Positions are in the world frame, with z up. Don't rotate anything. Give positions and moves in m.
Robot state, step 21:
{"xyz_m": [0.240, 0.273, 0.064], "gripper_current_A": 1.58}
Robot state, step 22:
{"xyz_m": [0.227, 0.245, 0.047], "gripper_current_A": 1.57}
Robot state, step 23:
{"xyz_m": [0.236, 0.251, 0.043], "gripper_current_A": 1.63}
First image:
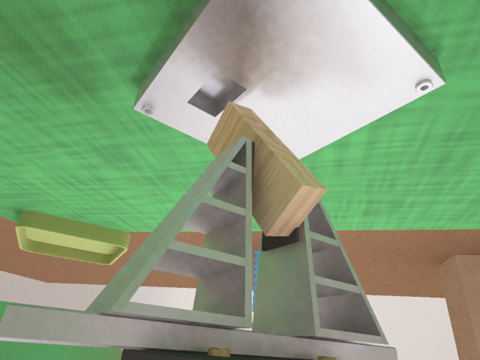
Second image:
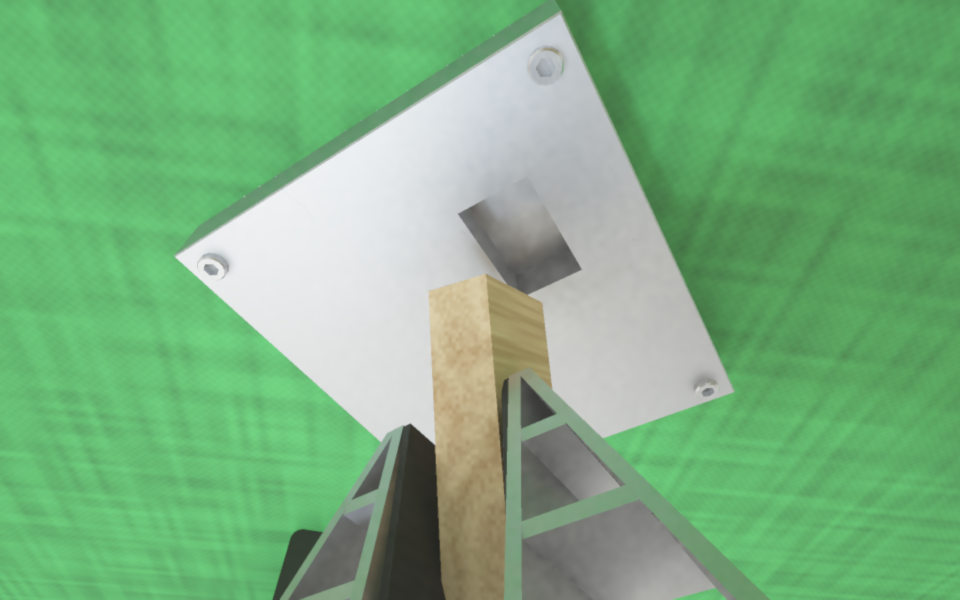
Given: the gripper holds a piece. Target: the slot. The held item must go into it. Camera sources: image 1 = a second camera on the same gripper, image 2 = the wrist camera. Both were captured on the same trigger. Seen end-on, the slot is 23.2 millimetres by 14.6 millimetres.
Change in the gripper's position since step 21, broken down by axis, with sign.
[-0.004, -0.022, -0.021]
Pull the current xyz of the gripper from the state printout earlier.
[0.236, 0.251, 0.043]
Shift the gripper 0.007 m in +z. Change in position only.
[0.000, 0.000, 0.007]
